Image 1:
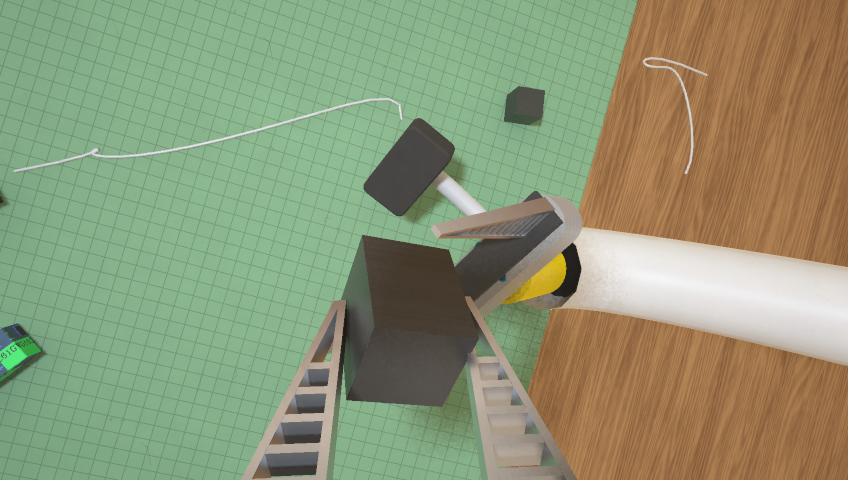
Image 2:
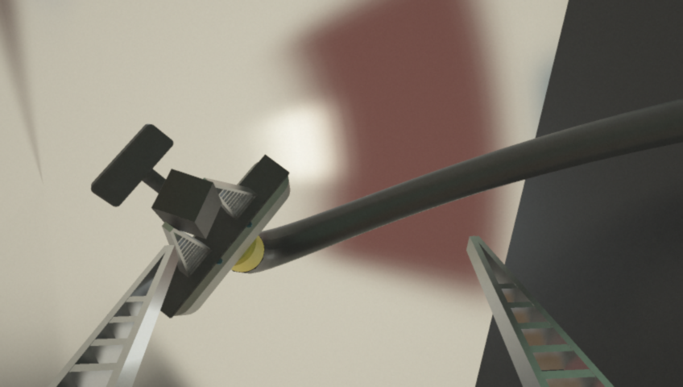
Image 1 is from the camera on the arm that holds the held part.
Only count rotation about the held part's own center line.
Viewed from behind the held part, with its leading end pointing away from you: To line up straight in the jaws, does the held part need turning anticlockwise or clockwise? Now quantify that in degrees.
Anticlockwise, 19°
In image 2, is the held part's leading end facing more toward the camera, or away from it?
Toward
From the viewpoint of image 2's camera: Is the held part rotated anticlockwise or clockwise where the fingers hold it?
Anticlockwise
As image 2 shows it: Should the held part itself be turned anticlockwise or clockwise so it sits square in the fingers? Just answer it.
Clockwise
